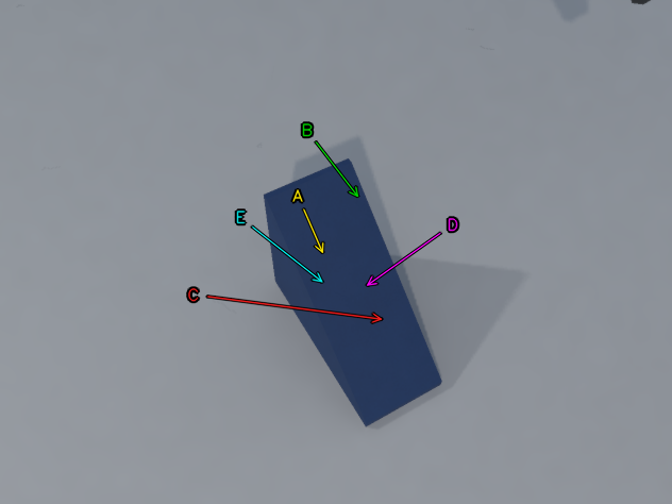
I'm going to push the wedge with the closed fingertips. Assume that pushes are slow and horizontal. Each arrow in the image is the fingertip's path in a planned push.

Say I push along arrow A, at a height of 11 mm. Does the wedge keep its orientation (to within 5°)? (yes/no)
yes
